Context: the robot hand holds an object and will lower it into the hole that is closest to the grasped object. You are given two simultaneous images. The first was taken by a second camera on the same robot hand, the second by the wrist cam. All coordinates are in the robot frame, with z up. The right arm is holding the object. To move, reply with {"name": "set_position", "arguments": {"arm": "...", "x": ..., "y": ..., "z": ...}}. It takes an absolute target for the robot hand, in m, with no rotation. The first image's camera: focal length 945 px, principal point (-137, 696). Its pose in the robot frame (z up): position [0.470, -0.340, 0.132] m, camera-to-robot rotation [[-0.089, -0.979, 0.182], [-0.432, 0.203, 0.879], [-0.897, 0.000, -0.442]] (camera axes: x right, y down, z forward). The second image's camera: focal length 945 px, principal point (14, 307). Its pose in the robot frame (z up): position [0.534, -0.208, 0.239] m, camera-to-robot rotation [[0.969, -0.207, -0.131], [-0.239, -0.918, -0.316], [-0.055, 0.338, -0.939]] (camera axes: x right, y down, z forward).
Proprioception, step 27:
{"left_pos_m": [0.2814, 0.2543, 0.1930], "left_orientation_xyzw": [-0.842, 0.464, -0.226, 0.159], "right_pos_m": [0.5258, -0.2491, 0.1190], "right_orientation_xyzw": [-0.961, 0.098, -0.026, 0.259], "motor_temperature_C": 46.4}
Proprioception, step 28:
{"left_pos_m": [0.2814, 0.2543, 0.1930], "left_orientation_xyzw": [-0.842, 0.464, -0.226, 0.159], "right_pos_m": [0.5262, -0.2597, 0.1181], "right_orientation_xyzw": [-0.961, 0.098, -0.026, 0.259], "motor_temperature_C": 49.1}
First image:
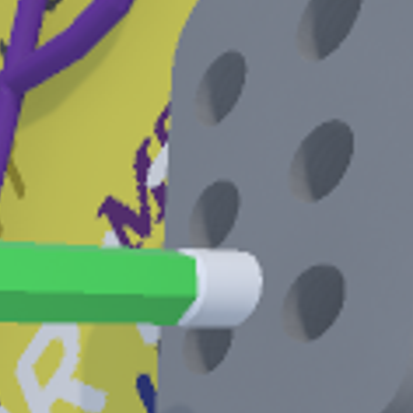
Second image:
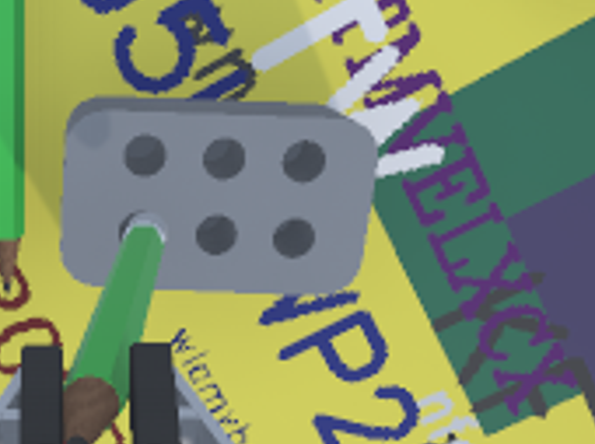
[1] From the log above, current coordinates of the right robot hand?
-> [0.5262, -0.2597, 0.1181]
